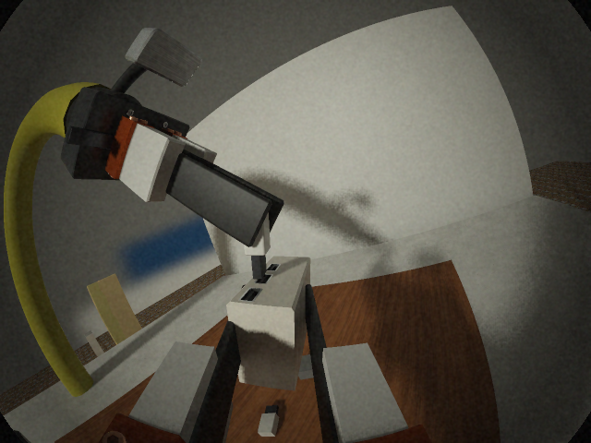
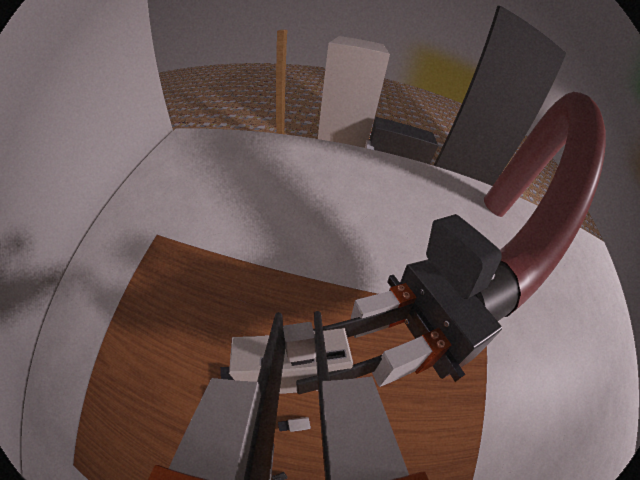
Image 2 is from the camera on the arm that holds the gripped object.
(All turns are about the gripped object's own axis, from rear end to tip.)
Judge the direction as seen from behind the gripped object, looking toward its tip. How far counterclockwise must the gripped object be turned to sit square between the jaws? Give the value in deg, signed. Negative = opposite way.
-9.1

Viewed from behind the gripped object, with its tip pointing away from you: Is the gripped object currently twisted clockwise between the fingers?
No

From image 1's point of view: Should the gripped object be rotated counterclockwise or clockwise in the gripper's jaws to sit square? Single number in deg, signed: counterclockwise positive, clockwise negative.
-9.1
